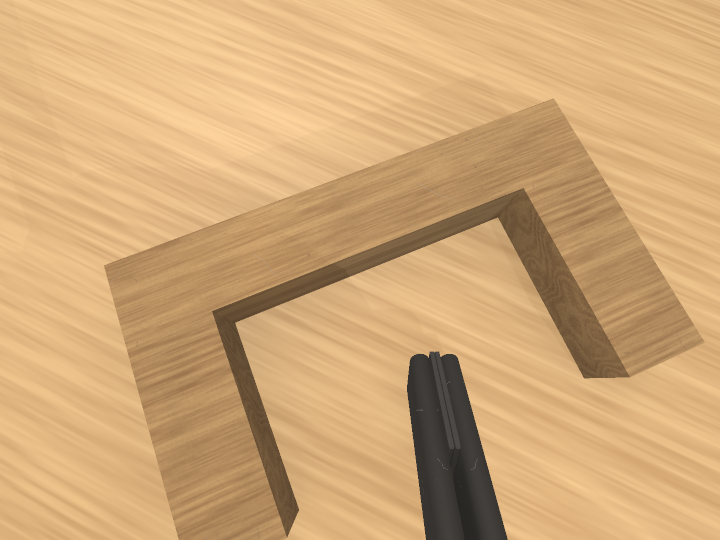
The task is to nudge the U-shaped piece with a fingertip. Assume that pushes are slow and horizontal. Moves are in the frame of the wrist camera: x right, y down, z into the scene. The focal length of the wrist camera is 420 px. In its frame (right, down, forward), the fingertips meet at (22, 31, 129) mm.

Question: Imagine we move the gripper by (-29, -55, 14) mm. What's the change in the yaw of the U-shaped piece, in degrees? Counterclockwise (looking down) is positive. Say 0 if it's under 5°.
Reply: 0
